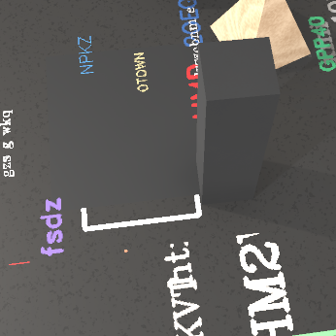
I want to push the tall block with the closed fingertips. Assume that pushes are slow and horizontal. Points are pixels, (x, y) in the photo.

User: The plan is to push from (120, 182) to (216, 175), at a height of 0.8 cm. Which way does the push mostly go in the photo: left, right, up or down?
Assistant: right

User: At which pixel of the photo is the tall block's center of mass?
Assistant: (230, 134)

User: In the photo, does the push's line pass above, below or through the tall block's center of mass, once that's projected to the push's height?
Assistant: Through it

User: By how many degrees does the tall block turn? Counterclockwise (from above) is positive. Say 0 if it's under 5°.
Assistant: 0
